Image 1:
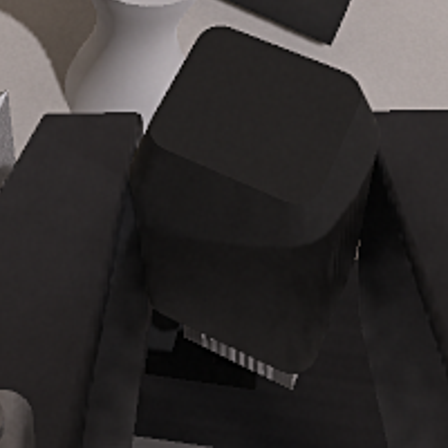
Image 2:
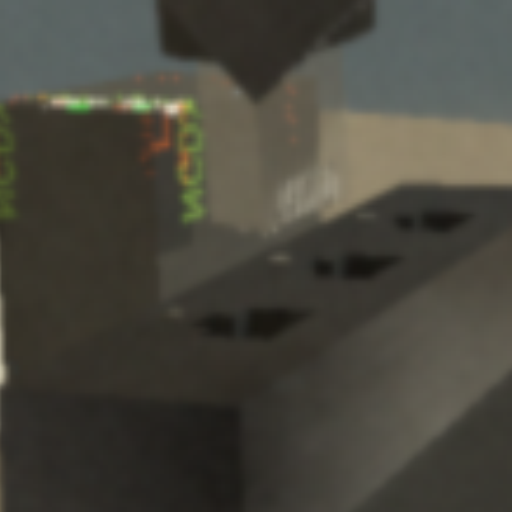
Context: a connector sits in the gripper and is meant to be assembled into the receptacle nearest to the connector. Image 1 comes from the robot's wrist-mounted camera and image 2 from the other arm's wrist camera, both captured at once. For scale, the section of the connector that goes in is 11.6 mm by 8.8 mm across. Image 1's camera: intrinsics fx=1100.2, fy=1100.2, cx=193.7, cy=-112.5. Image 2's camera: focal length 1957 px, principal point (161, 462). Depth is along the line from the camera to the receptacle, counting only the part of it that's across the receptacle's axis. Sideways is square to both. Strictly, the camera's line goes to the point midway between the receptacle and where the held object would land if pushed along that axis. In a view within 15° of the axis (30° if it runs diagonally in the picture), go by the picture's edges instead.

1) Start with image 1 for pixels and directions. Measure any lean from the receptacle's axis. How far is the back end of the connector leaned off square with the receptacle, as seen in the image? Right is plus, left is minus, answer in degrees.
-7°

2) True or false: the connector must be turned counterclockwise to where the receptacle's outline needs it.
True

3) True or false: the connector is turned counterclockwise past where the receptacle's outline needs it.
False
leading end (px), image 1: (250, 333)
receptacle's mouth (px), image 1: (203, 348)
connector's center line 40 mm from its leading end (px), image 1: (255, 137)
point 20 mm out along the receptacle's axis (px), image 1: (227, 277)
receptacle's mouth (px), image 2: (258, 323)
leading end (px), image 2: (281, 211)
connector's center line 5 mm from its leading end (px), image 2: (277, 157)
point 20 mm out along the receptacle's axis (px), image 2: (250, 97)
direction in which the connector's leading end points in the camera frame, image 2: [0.10, 0.91, 0.41]
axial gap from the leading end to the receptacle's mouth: 9.4 mm
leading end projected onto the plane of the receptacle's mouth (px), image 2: (284, 314)
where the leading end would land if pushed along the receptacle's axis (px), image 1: (237, 363)

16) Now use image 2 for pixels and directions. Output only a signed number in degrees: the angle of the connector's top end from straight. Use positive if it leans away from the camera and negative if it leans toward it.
-7
